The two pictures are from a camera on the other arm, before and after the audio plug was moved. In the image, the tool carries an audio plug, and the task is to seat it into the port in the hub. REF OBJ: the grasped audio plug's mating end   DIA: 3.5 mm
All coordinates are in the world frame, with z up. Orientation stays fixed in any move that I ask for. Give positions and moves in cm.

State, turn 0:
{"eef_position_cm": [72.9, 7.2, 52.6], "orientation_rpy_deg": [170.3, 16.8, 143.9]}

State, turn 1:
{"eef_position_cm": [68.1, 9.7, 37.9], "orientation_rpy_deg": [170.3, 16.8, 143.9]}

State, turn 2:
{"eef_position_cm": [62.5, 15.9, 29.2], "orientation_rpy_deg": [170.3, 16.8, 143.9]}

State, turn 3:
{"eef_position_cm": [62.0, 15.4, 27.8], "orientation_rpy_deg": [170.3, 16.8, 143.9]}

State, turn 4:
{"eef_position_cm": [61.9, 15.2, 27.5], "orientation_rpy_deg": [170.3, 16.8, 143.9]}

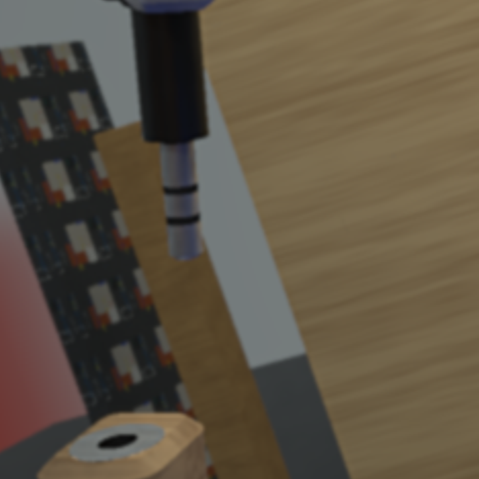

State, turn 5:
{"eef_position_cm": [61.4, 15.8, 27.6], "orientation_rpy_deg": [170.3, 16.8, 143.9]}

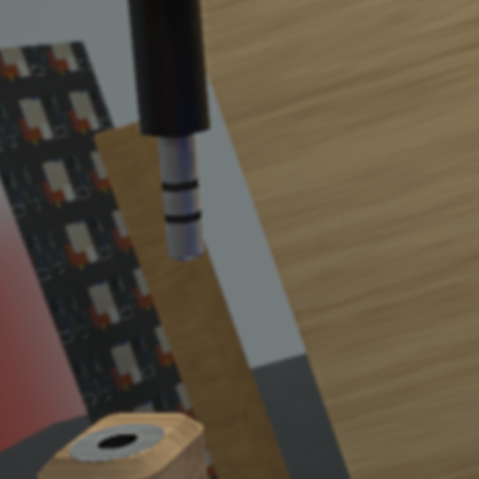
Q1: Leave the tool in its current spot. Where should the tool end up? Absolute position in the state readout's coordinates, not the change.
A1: [61.4, 15.8, 27.6]
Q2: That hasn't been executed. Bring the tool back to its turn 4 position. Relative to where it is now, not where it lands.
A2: [0.5, -0.6, -0.1]
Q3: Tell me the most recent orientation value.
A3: [170.3, 16.8, 143.9]
